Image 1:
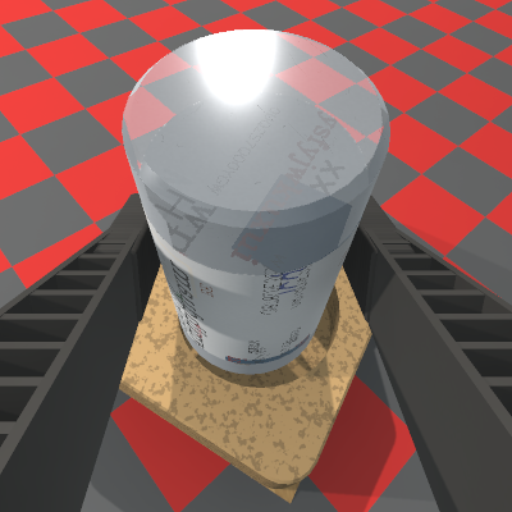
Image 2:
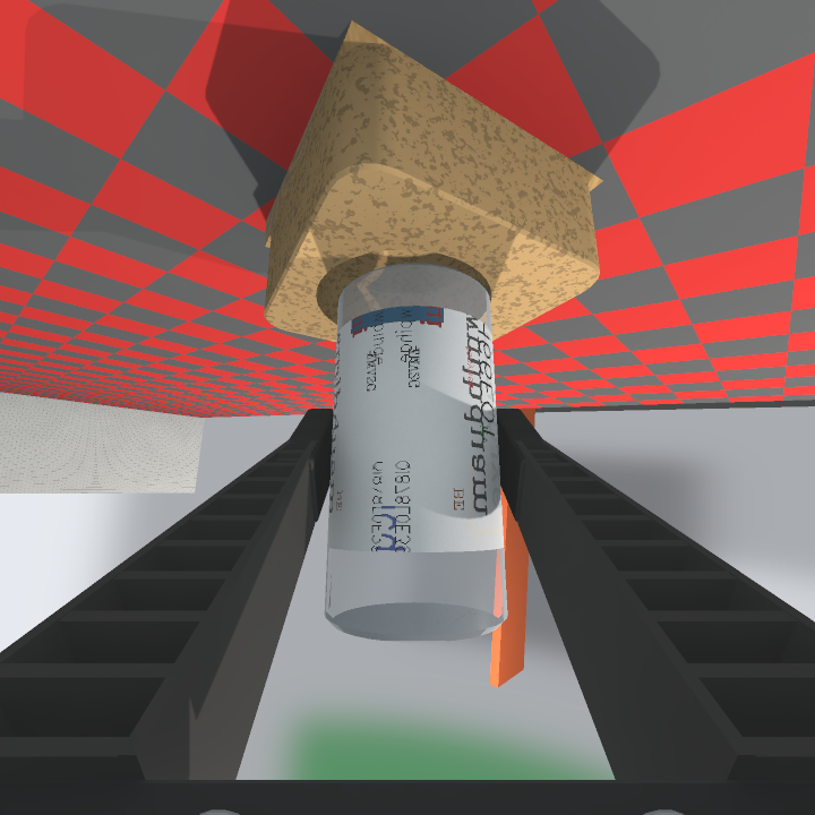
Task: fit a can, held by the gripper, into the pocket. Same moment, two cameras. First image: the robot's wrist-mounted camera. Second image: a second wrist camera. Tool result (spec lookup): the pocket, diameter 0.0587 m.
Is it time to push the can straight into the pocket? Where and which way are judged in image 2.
No. Move the can 3.4 mm left. Then slide it straight in.

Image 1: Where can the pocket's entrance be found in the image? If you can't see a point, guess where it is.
(258, 302)

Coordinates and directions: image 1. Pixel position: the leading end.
(249, 303)

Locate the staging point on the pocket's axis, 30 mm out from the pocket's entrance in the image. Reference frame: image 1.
(261, 266)

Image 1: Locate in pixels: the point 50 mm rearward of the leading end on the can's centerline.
(251, 234)

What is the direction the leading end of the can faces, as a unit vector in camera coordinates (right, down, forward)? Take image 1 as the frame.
[0.00, 0.56, 0.83]

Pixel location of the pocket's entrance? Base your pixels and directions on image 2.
(403, 304)

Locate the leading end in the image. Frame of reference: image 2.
(414, 304)

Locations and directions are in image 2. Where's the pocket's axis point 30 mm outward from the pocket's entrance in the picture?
(403, 388)

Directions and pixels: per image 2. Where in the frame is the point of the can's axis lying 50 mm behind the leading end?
(414, 450)

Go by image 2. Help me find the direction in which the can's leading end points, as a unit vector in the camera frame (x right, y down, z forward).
[0.00, -0.97, 0.25]

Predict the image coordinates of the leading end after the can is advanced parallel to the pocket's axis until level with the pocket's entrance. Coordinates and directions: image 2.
(414, 304)

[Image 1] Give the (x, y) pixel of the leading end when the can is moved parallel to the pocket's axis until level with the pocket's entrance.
(249, 303)

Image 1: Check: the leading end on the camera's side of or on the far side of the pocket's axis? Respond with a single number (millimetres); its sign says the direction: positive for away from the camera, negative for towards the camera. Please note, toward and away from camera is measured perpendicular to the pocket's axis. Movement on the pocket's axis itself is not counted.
-0.5
